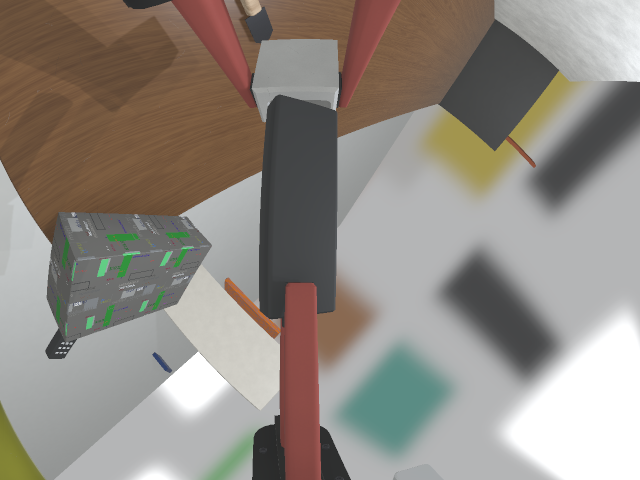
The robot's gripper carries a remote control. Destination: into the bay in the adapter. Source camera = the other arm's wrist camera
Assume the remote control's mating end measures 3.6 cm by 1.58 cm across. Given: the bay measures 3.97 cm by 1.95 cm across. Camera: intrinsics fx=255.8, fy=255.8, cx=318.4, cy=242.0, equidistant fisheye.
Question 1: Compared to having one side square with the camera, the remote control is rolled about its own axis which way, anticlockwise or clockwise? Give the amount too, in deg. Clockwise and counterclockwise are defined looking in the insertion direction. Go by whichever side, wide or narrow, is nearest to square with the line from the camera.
Clockwise, 25 degrees

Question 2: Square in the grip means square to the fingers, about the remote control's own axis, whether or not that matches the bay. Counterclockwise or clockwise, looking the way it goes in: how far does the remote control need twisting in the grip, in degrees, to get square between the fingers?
counterclockwise, 19 degrees
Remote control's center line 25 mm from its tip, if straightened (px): [300, 147]

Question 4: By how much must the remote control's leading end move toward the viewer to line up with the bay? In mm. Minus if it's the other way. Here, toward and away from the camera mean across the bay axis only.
-21.8

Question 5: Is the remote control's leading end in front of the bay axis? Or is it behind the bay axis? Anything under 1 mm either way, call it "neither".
In front
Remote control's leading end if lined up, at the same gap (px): [298, 128]

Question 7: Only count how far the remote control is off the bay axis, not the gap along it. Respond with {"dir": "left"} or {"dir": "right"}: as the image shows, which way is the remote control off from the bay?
{"dir": "right"}

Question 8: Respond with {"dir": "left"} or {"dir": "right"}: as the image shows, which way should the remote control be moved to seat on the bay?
{"dir": "left"}

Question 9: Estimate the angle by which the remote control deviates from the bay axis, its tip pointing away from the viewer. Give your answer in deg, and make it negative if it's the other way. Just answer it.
-6
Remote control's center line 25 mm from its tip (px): [301, 149]
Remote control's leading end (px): [302, 107]
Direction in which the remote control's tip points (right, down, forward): [0.02, -1.00, 0.01]
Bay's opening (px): [299, 109]

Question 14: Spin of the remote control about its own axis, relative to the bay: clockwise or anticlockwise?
Clockwise

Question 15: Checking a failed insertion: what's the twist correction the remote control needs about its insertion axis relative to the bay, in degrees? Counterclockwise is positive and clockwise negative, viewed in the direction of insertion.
29°
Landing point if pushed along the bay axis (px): [303, 87]
